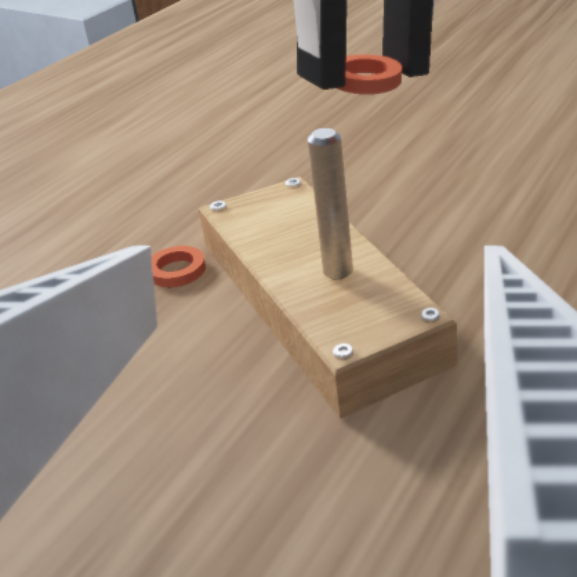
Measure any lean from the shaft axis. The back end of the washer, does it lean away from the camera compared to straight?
Yes

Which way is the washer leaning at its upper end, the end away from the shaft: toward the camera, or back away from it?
Back away from it

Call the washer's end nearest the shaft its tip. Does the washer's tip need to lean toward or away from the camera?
It needs to lean away from the camera.

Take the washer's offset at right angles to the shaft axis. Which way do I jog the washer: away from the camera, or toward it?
away

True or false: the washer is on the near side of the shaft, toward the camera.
True

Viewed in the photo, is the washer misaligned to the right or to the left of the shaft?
Right

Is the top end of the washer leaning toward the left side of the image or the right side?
Right side

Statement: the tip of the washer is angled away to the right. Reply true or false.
false
